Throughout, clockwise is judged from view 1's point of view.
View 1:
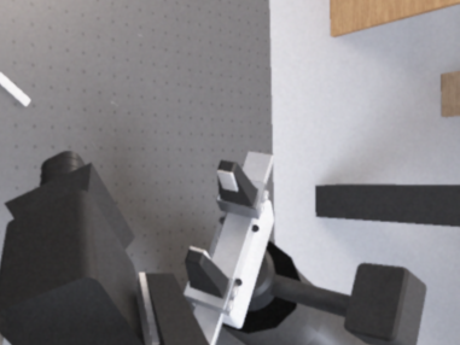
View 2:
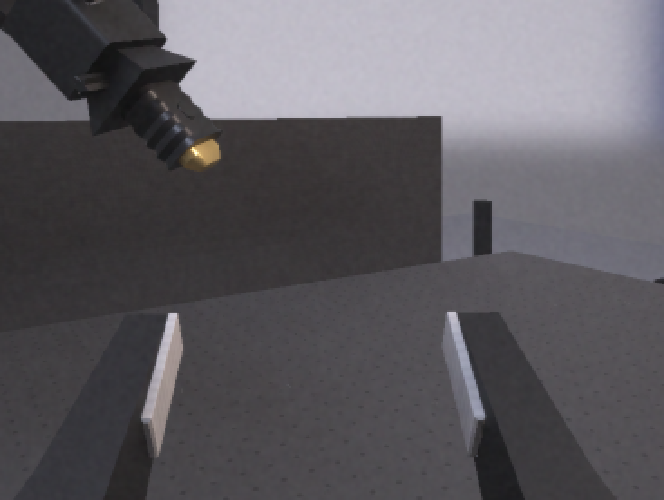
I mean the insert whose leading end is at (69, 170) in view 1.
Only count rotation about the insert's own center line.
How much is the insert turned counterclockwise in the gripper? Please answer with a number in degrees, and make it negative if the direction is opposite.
28
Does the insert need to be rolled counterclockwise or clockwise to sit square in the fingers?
Clockwise
